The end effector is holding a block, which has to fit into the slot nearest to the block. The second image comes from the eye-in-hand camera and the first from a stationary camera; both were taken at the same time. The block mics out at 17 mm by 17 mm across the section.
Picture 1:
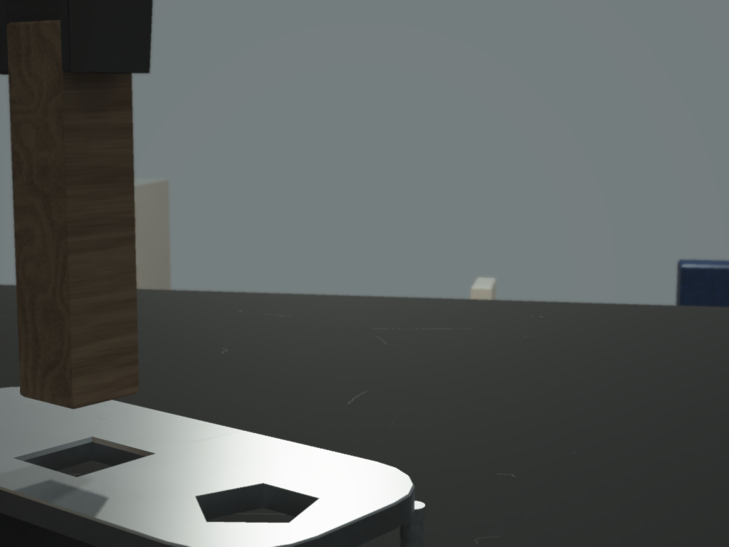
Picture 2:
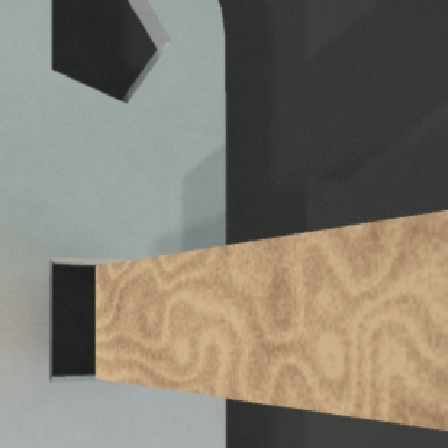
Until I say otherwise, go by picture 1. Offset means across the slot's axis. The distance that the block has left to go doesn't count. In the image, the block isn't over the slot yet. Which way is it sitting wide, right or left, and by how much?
Left, 1 mm
